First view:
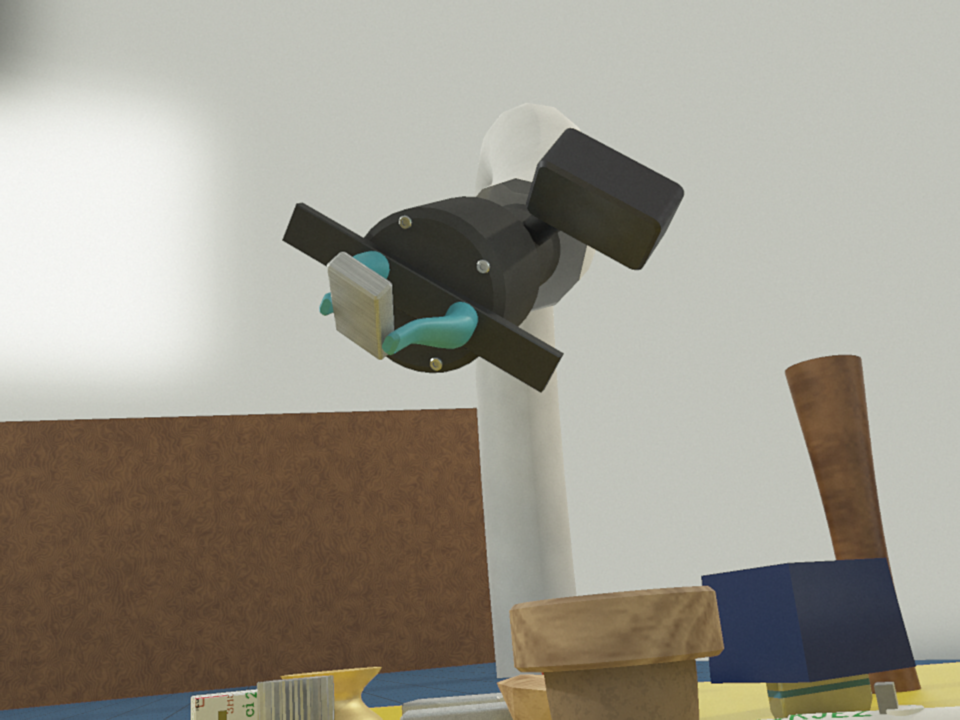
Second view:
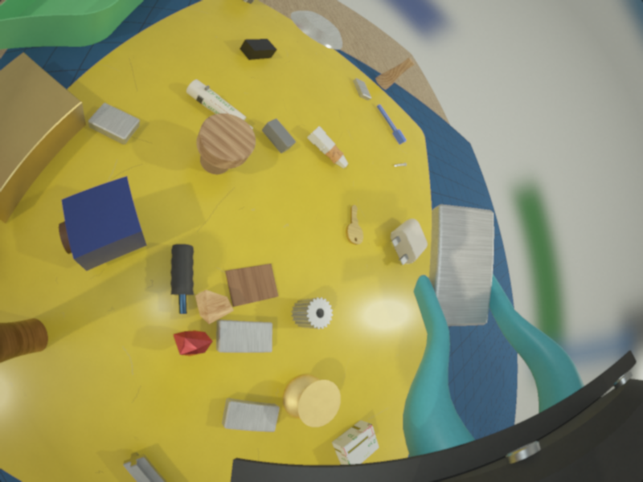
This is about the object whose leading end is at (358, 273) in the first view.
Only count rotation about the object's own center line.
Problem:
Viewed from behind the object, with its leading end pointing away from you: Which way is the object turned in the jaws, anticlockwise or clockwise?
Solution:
anticlockwise

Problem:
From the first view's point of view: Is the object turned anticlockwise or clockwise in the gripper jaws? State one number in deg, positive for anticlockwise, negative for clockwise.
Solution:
-6

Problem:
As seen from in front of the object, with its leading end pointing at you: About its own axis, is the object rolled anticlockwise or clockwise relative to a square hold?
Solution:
clockwise
